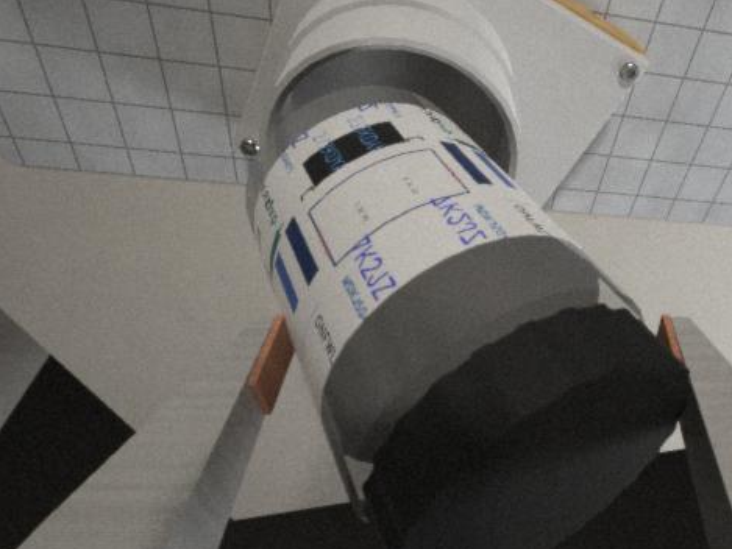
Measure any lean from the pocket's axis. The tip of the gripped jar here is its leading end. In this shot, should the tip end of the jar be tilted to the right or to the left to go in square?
It should be tilted to the right.
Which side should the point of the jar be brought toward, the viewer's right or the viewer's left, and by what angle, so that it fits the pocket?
The viewer's right, 24°
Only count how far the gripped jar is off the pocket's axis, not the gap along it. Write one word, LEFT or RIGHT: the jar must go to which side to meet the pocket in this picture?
RIGHT
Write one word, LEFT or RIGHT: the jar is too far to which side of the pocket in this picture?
LEFT
